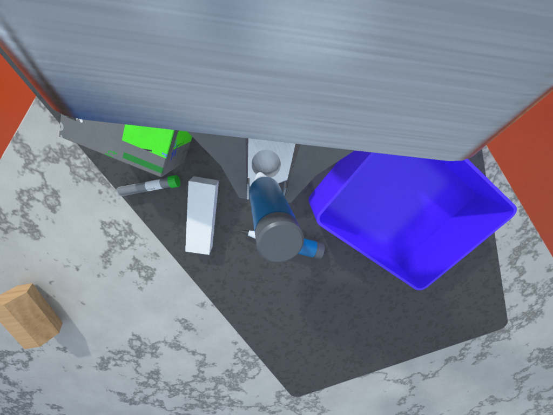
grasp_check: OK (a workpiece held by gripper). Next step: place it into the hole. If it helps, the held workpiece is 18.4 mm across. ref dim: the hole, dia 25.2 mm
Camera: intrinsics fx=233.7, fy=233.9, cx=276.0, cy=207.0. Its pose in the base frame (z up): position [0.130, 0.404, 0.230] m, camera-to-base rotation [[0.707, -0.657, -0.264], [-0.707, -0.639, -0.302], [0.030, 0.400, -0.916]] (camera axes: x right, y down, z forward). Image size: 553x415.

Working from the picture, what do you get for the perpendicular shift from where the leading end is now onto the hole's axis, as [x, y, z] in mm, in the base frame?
[2.6, -4.7, 0.0]

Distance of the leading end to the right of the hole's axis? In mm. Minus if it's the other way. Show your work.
Leading end at (258,171), hole at (266,164)
Gap along the axis ≈ 29.6 mm
Pushed straight in, it lands at (260,162)
Its miss has a component of 6.0 px left
Scale that way ≈ 1.16 px/mm
Offset = 6.0 / 1.16 = 5.2 mm
Answer: -5.2

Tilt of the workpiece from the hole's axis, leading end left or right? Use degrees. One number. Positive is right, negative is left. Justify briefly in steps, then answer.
Leading end at (258,171)
50 mm back along its center line: (266,197)
If it were straight, that would be at (255,195)
The difference has a component of 11.4 px right
At about 1.82 px/mm, that's 11.4 / 1.82 = 6.3 mm
Its back end leans asin(6.3 / 50) = 7° that way, so its leading end points left
Answer: -7

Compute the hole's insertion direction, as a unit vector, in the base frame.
[0.00, 0.00, -1.00]

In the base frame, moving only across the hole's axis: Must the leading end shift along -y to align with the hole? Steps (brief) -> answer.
Move right ≈ 5.2 mm, along [0.71, -0.71, 0.00]
Move toward the bottom of the picture ≈ 1.5 mm, along [-0.71, -0.71, 0.00]
y: 5.2 × -0.71 + 1.5 × -0.71 = -4.8 mm
Answer: yes
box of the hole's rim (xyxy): [251, 149, 280, 178]
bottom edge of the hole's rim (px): (266,178)
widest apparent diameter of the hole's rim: 29 px
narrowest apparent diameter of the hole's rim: 29 px
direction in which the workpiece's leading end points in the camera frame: [-0.15, -0.42, 0.90]
